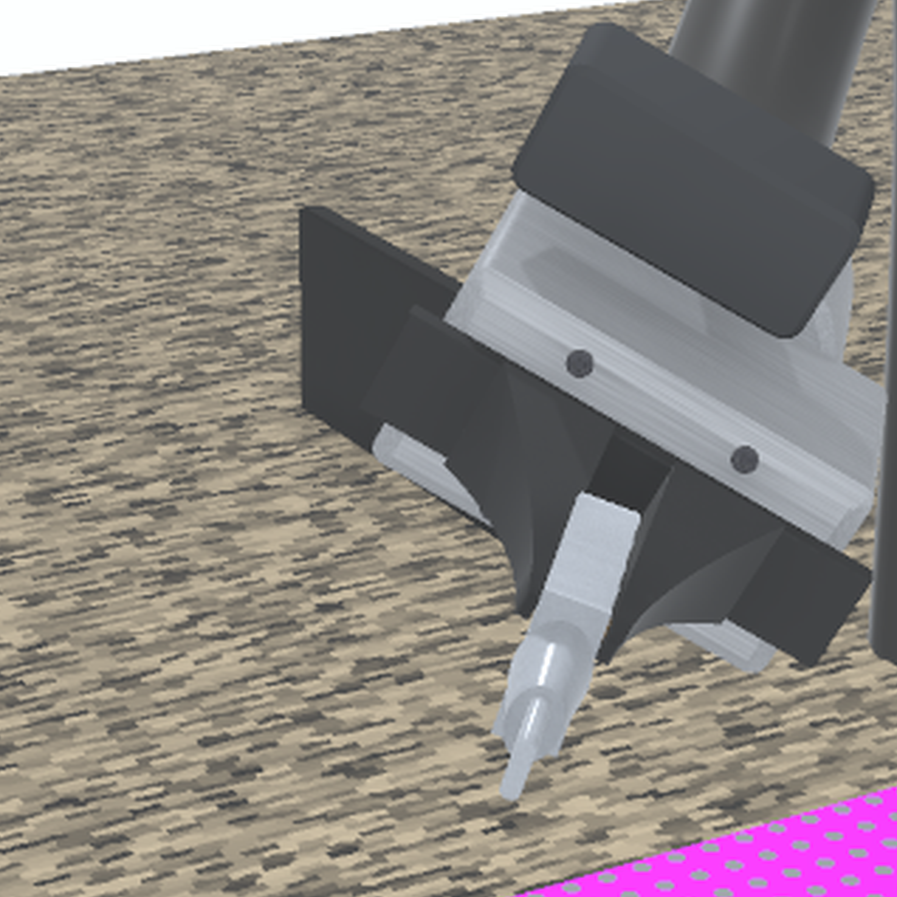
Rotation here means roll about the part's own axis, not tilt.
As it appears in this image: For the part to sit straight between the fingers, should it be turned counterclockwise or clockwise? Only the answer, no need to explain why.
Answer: Clockwise
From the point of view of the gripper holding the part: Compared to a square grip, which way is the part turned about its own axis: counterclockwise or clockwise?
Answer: Clockwise
